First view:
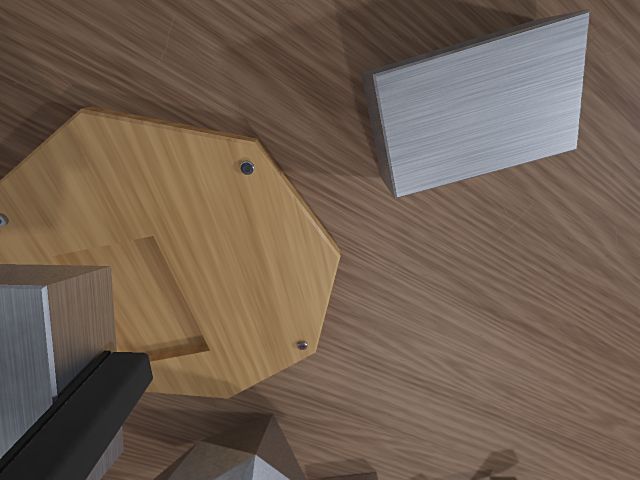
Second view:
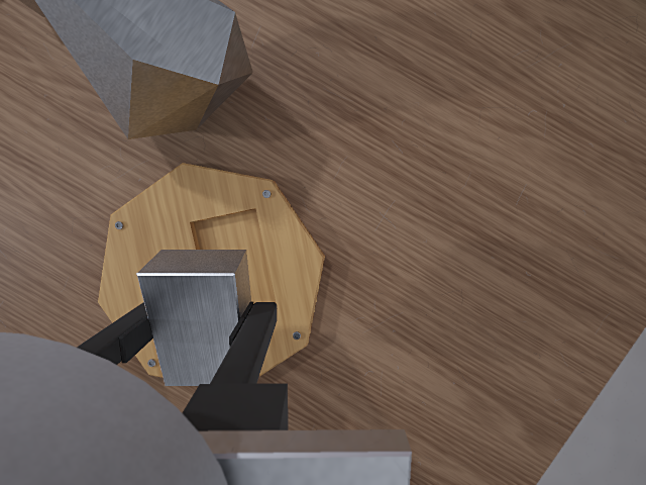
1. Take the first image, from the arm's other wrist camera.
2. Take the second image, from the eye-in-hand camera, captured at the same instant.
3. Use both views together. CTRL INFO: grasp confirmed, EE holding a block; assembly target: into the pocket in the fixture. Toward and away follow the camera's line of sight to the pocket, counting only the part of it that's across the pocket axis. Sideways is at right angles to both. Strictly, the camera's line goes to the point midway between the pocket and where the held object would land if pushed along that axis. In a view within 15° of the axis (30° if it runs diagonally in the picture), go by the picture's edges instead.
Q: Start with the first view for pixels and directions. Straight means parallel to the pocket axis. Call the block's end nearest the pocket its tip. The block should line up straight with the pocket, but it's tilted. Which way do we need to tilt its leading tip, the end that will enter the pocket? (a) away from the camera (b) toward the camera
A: b
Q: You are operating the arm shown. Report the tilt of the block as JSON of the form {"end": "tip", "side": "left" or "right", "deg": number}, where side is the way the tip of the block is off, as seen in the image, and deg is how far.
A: {"end": "tip", "side": "right", "deg": 16}
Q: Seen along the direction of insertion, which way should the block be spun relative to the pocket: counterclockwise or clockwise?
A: It should be spun counterclockwise.
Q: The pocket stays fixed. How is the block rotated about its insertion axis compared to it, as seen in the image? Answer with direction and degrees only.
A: clockwise 12 degrees
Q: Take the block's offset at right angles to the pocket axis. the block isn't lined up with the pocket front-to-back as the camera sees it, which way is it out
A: forward, toward the camera
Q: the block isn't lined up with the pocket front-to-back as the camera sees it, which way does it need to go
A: back, away from the camera
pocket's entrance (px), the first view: (138, 308)
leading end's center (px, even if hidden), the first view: (56, 359)
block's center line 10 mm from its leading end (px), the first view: (22, 379)
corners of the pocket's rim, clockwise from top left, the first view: (51, 256), (153, 235), (210, 350), (126, 366)
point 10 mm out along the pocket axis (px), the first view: (126, 326)
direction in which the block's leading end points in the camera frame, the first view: [0.00, -0.13, 0.99]
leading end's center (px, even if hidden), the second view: (213, 303)
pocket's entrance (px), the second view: (233, 265)
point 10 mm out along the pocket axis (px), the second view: (227, 268)
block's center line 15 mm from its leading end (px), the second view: (201, 325)
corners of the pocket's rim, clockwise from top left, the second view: (189, 222), (255, 208), (277, 309), (212, 321)
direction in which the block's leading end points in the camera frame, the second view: [-0.02, -0.41, 0.91]
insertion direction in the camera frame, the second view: [0.04, -0.06, 1.00]
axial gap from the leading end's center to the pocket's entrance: 36.4 mm
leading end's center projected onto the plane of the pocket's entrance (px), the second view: (239, 288)
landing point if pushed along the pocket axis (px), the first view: (122, 281)
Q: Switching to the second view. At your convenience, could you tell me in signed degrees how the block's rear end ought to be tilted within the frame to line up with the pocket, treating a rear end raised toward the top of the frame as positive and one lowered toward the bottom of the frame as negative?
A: +20°
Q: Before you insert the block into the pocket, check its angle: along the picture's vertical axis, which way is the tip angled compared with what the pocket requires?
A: Up
